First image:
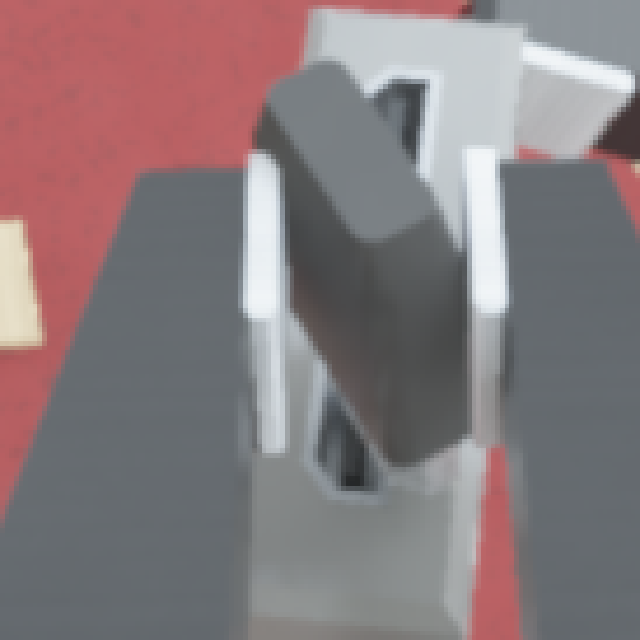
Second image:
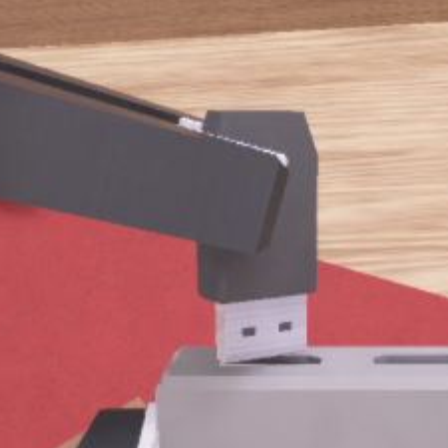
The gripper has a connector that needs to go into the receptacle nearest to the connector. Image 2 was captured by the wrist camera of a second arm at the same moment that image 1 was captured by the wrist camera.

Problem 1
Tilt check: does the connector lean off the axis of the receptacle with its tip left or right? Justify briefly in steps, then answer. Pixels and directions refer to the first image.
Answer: Tip at (386, 418)
30 mm back along its center line: (355, 192)
If it were straight, that would be at (380, 197)
The difference has a component of 24.8 px left
At about 16.02 px/mm, that's 24.8 / 16.02 = 1.5 mm
Its back end leans asin(1.5 / 30) = 3° that way, so its tip points right
So: Right

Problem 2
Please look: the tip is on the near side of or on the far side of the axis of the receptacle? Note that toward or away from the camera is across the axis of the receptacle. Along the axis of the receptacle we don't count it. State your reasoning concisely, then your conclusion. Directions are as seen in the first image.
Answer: The first image: tip at (386, 418), receptacle at (356, 401)
The second image: tip at (259, 354), receptacle at (274, 359)
Let g be the gap along the axis, d the offset away from the first image's camera, and s the offset to the right in the first image
s ≈ 2.2 mm
In the first image it looks -1.4 mm out along the axis: 0.46 g + 0.89 d - 0.01 s = -1.4
In the second image it looks 0.8 mm out along the axis: 0.95 g + 0.02 d - 0.3 s = 0.8
Solving: g = 1.6 mm, d = -2.4 mm
So: Near side

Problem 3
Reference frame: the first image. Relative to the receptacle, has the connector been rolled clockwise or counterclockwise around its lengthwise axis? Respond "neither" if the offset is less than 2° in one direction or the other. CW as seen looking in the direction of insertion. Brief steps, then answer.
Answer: Across its tip, its midline runs from (359, 433) to (413, 404)
Matched to the receptacle, that would run from (355, 416) to (417, 421)
So it's rolled about 36° counterclockwise
So: Counterclockwise

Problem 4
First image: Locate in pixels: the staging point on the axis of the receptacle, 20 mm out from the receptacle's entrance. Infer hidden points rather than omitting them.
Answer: (349, 262)

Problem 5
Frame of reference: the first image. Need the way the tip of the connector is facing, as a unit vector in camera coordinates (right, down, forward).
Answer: [0.08, 0.59, 0.80]

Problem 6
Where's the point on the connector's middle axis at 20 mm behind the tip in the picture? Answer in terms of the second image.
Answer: (257, 218)

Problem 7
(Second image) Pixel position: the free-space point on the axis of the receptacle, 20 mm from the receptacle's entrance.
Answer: (270, 228)

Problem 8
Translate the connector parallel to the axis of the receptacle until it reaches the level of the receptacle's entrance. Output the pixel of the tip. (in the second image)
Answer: (259, 364)

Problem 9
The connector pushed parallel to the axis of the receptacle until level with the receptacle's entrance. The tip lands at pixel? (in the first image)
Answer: (386, 428)
